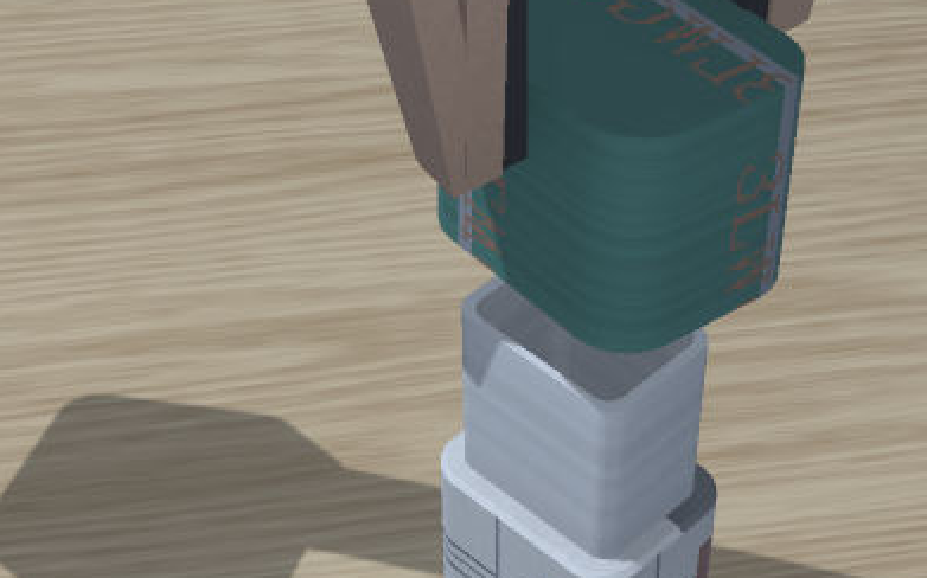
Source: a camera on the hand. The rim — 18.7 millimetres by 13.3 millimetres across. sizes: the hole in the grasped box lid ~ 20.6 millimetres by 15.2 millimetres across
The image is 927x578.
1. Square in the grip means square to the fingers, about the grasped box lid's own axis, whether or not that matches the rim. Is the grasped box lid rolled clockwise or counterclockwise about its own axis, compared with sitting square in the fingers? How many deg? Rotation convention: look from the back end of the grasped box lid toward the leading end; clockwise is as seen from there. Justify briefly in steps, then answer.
Across its leading end, its midline runs from (510, 289) to (698, 202)
Square in the fingers, that would run from (506, 286) to (702, 205)
So it's rolled about 3° counterclockwise
So: Counterclockwise, 3 deg
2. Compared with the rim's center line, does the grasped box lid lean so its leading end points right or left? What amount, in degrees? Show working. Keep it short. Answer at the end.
Leading end at (607, 244)
10 mm back along its center line: (613, 137)
If it were straight, that would be at (611, 145)
The difference has a component of 1.5 px right
At about 13.34 px/mm, that's 1.5 / 13.34 = 0.1 mm
Its back end leans asin(0.1 / 10) = 1° that way, so its leading end points left
So: Left, 1 deg
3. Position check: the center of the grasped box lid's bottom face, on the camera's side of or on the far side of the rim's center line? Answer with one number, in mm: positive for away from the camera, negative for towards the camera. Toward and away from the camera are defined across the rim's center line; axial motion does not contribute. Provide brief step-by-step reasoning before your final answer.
Leading end at (607, 244), rim at (584, 322)
Gap along the axis ≈ 15.0 mm
Pushed straight on, it lands at (600, 376)
Its miss has a component of 53.2 px towards the camera
Scale that way ≈ 8.44 px/mm
Offset = 53.2 / 8.44 = 6.3 mm
So: -6.3
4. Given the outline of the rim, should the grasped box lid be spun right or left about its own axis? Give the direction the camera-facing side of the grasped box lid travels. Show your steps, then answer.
Across its leading end, its midline runs from (510, 289) to (698, 202)
Matched to the rim, that would run from (521, 297) to (687, 195)
So it's rolled about 7° left
So: Right
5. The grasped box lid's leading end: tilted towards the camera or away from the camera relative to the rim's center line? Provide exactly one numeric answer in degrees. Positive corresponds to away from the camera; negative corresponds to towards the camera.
-6
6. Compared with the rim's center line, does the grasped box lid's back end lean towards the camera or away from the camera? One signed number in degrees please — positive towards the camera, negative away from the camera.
-6
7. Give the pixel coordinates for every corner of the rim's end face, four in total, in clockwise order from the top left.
(451, 306), (557, 232), (717, 338), (613, 419)
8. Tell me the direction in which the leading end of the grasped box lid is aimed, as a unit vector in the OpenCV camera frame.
[-0.09, 0.71, 0.70]
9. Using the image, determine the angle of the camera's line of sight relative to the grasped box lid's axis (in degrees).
53 deg
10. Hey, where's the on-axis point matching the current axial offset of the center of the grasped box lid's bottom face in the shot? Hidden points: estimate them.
(589, 189)
